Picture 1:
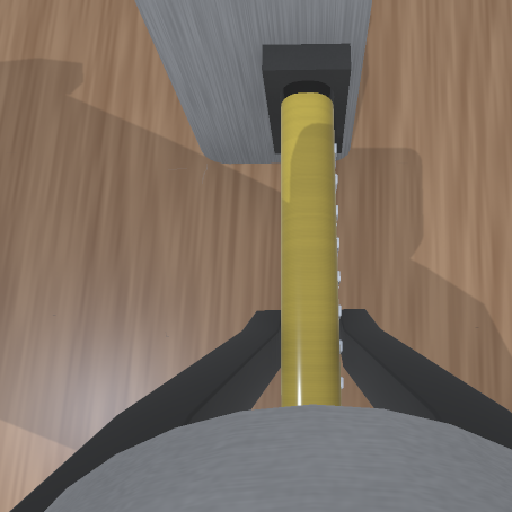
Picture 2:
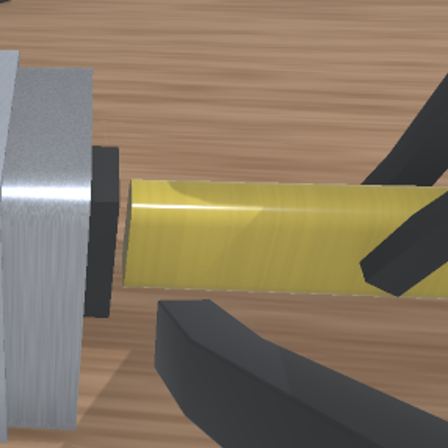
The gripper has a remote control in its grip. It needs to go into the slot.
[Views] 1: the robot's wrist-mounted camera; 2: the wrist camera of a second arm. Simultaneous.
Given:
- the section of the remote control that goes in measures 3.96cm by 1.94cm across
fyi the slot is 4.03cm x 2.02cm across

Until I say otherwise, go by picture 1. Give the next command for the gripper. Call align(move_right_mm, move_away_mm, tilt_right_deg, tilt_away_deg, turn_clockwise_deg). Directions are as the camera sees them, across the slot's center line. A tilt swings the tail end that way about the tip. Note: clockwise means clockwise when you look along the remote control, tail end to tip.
align(0.0, 0.0, 0, 0, 0)

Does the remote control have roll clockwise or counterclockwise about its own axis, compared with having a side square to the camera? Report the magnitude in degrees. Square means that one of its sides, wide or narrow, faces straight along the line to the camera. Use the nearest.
0.1° counterclockwise

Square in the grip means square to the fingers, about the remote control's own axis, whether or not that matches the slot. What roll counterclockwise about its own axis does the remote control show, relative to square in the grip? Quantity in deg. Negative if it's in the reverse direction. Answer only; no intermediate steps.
0.0
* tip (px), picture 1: (307, 127)
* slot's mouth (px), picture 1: (307, 117)
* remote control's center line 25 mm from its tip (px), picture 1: (308, 185)
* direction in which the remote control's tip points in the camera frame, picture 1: [-0.01, -0.98, 0.19]
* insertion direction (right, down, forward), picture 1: [-0.01, -0.98, 0.19]
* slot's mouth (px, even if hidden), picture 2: (113, 234)
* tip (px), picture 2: (126, 234)
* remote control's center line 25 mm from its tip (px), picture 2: (201, 237)
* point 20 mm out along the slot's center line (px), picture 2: (173, 236)
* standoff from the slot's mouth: 4.3 mm
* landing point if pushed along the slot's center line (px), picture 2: (113, 234)
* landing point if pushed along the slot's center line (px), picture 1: (307, 117)
